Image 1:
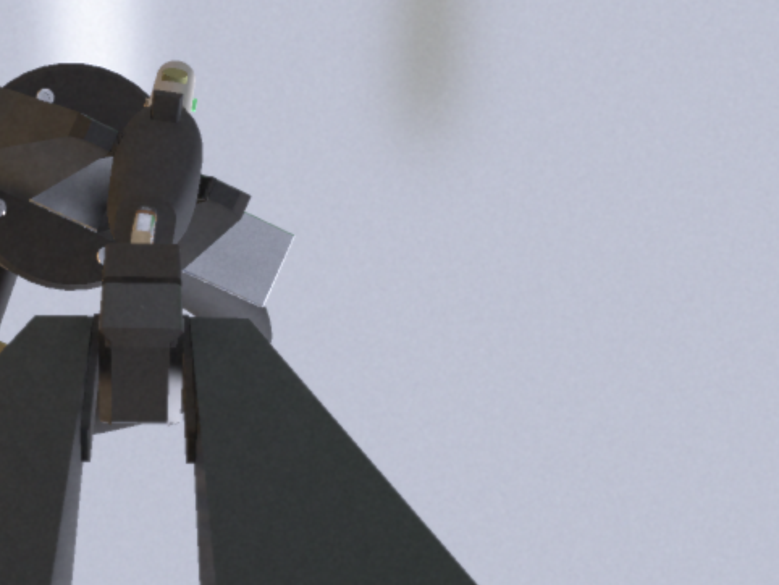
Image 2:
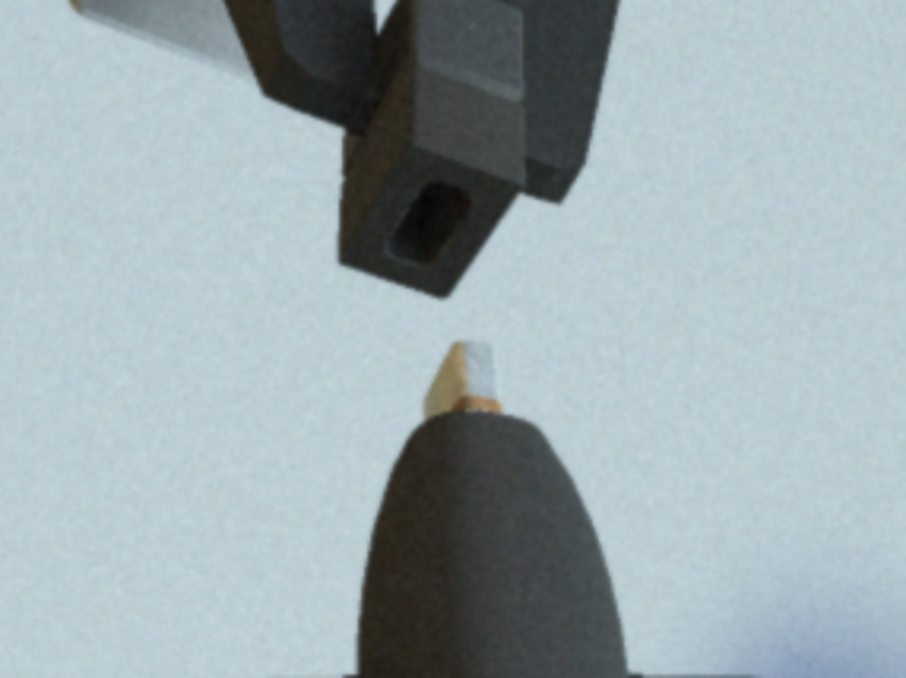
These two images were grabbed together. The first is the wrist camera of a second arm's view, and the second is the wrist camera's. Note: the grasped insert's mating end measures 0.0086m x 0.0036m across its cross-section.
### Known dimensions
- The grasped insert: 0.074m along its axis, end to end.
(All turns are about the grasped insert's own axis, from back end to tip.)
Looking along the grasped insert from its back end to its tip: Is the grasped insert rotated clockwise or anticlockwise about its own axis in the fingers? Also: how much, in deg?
21.0° clockwise
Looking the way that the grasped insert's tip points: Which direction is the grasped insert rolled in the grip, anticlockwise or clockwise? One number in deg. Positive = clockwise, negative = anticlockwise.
+21.0
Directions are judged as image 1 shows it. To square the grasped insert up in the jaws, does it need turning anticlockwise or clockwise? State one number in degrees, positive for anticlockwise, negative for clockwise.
-21.0
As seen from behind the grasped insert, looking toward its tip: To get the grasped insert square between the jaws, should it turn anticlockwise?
yes
